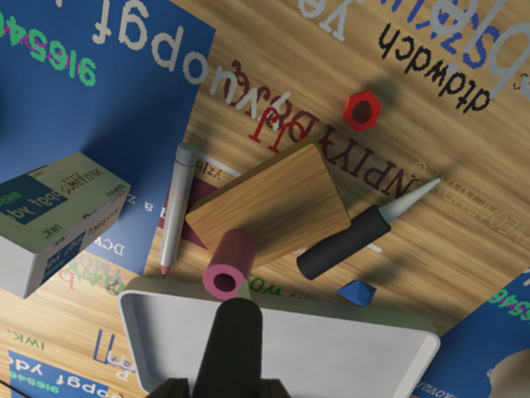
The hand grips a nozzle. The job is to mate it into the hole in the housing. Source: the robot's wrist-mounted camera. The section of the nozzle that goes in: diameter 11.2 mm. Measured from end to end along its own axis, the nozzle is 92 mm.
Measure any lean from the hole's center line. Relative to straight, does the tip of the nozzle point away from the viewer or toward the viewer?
away
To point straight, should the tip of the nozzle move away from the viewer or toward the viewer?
toward
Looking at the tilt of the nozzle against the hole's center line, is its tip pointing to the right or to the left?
left
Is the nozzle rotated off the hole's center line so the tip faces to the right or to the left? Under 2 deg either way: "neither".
left
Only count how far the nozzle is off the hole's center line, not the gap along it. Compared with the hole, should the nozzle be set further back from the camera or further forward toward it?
Further back
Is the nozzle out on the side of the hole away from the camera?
No
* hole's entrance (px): (224, 282)
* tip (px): (245, 281)
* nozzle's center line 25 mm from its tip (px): (241, 306)
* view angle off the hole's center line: 38.3 deg
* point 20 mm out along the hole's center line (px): (215, 308)
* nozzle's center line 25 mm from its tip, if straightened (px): (235, 315)
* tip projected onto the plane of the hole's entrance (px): (246, 278)
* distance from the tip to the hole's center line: 11.7 mm
